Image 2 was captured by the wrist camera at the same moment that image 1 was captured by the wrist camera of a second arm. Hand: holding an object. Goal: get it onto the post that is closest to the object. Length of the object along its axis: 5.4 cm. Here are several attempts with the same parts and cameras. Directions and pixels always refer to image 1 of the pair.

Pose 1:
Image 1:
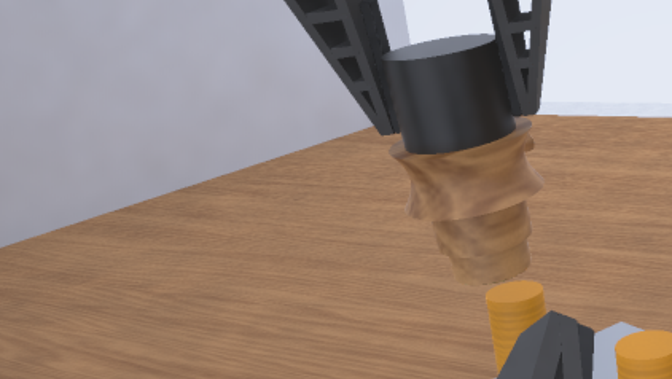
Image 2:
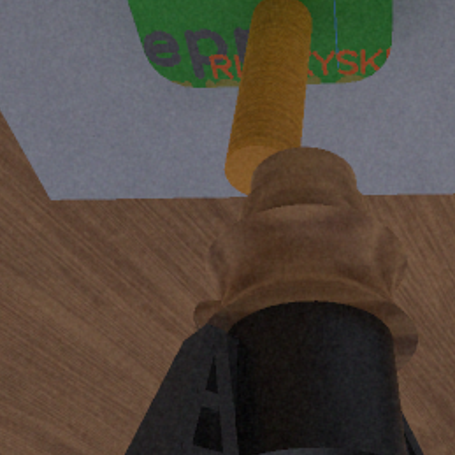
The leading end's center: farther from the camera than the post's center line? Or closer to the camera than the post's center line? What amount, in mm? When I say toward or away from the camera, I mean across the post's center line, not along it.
12.1 mm closer
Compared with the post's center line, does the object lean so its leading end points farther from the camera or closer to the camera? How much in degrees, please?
2 deg farther
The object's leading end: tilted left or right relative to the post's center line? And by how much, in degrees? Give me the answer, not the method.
4 deg right

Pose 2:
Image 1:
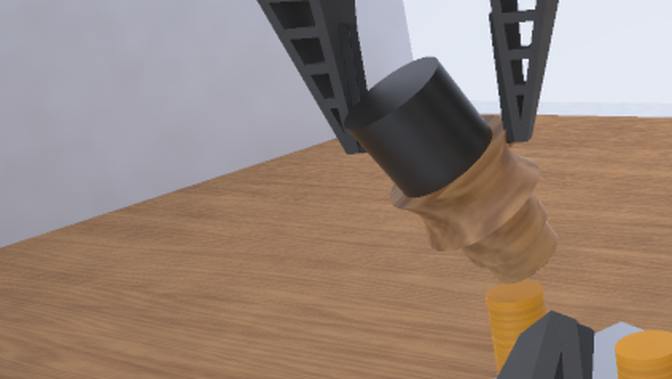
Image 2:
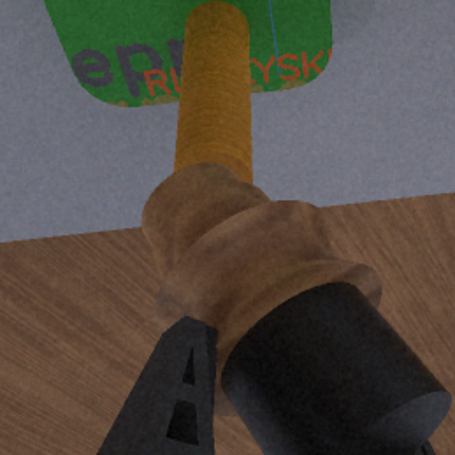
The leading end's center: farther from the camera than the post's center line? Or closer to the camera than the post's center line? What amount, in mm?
1.3 mm closer
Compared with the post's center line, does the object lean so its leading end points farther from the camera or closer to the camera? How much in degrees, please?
13 deg farther
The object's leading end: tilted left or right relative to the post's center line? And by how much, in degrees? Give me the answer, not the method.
27 deg right

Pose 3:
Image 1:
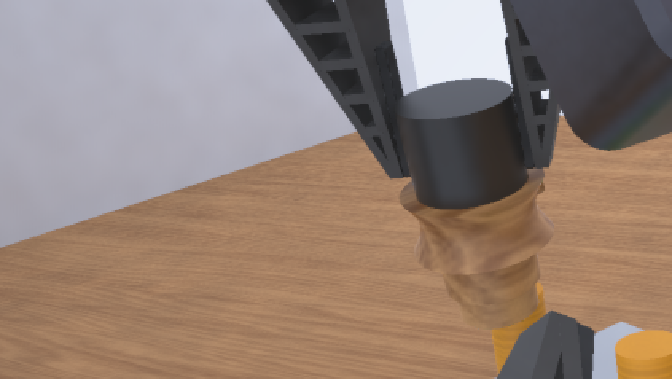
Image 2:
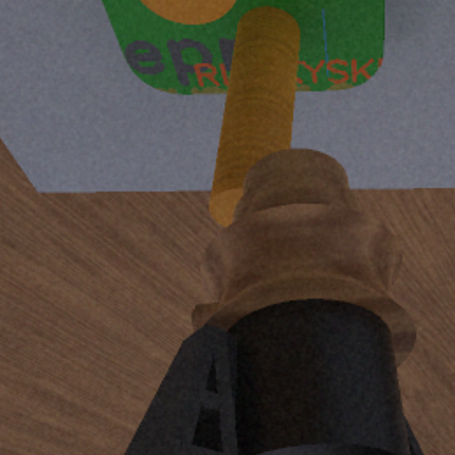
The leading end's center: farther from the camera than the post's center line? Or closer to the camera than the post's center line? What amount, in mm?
14.0 mm closer
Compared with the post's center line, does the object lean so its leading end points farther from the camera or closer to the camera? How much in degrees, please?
9 deg farther
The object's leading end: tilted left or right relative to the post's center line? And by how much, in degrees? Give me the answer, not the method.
3 deg right

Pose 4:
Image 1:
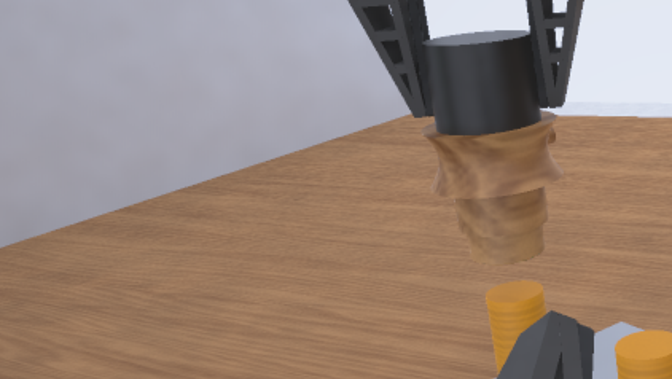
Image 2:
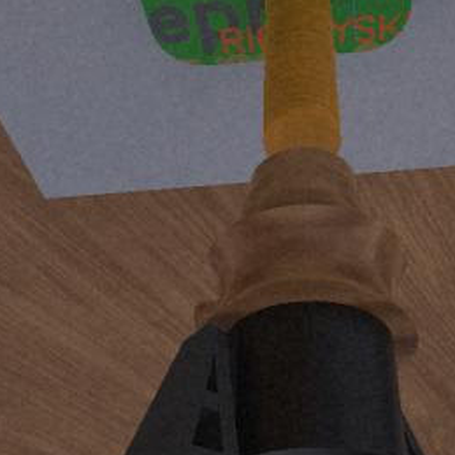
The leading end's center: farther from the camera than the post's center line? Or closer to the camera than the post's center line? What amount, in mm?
0.0 mm
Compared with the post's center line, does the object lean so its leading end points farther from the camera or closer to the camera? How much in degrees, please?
0 deg
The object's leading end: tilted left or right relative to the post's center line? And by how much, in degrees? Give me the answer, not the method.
0 deg
